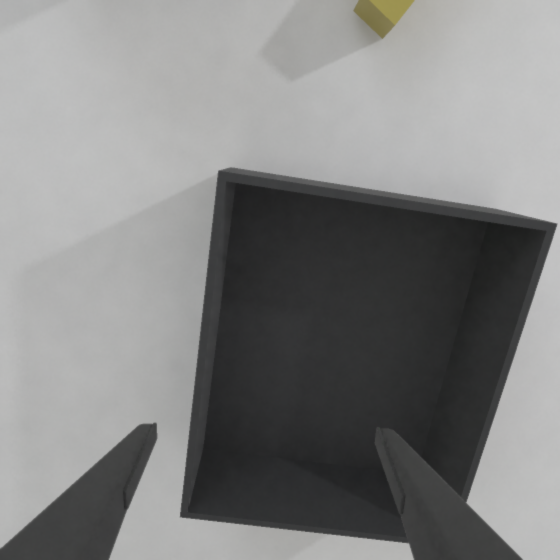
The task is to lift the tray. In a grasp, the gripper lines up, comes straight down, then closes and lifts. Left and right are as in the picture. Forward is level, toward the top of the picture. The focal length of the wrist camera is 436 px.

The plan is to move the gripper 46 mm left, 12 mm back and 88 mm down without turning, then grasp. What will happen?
It's held firmly, and lifts cleanly.

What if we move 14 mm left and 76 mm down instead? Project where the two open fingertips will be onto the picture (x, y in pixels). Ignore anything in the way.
(169, 340) and (316, 344)

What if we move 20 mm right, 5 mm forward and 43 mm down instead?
(228, 360) and (400, 364)
